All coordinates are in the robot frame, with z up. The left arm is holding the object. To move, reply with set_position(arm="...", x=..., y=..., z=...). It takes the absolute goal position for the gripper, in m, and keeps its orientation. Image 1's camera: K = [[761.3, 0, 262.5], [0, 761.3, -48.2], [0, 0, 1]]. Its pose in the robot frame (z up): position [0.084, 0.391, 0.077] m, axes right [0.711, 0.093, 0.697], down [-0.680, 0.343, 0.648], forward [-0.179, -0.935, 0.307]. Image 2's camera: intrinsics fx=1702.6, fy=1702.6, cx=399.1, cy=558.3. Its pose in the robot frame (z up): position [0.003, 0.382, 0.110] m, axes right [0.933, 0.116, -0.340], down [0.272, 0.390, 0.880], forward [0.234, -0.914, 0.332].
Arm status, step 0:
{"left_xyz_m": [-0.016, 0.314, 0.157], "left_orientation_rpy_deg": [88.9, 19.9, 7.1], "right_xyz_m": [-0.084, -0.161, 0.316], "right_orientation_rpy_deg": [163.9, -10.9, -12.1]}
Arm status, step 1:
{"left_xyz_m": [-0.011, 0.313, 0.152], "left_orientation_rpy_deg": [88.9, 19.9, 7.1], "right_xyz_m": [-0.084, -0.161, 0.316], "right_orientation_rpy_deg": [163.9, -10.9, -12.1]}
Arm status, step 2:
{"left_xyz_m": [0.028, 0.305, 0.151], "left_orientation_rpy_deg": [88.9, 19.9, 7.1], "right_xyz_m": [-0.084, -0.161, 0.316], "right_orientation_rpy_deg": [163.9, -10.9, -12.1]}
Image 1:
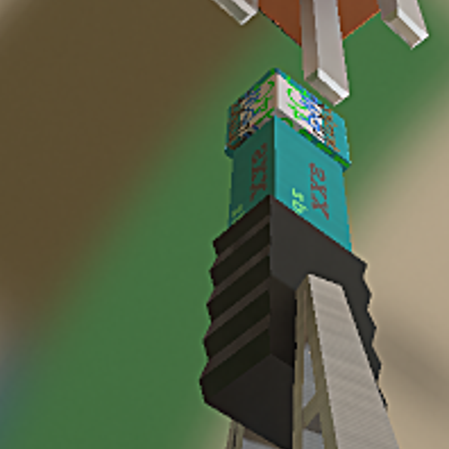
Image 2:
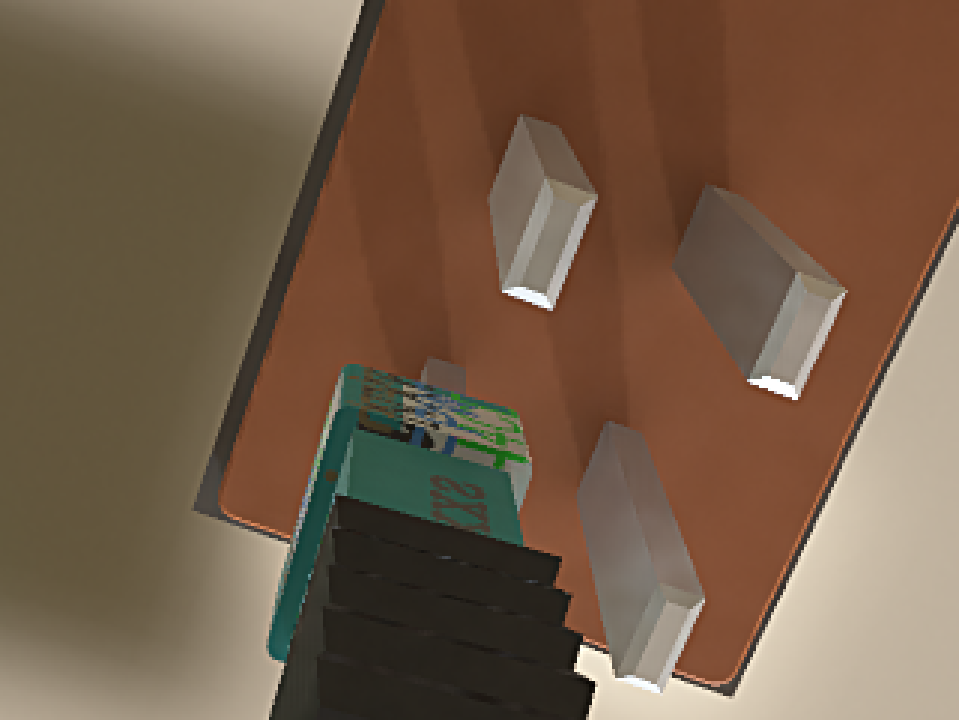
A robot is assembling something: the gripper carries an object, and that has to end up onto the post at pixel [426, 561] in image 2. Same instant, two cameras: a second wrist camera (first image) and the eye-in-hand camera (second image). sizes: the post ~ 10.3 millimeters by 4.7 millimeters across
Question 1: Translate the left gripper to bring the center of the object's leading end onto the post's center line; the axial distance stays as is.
set_position(arm="left", x=0.033, y=0.306, z=0.159)
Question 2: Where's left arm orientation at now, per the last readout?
[88.9, 19.9, 7.1]
